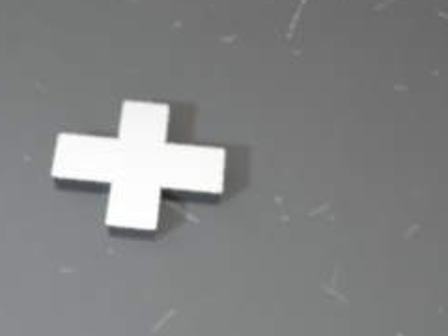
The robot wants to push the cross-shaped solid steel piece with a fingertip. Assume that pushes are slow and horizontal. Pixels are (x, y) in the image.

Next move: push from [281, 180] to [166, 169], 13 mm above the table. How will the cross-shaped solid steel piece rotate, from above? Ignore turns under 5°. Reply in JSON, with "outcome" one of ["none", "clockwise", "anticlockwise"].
{"outcome": "none"}
